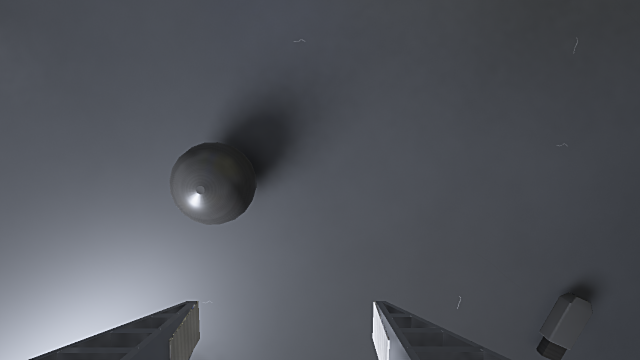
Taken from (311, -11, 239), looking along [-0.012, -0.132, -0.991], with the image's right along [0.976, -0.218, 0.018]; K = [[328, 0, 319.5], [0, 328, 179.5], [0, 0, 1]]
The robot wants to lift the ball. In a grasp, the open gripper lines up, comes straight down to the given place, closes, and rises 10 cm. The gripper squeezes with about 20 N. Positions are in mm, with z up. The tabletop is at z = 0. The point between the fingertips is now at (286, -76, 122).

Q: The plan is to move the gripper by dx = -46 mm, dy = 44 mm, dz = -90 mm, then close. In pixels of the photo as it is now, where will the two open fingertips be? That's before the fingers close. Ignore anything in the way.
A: (159, 193) and (263, 194)

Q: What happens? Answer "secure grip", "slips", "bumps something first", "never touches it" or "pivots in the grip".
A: secure grip

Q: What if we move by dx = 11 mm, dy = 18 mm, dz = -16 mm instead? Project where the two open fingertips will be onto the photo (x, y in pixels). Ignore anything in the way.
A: (226, 253) and (383, 253)

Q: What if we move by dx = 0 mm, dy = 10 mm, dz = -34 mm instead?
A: (218, 261) and (355, 261)

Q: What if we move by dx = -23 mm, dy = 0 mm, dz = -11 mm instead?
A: (154, 317) and (314, 316)

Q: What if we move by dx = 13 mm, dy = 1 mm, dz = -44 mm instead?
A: (252, 265) and (381, 266)

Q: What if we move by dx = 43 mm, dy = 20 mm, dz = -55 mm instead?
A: (302, 212) and (425, 212)
